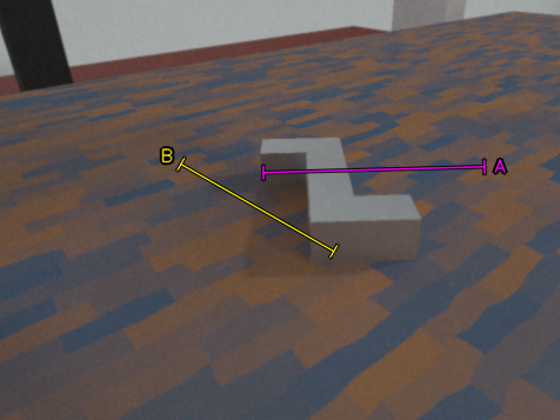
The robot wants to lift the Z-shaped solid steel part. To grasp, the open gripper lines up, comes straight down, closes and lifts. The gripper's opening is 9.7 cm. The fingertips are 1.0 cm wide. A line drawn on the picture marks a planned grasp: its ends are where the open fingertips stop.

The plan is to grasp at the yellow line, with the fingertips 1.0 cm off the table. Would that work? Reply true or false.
false
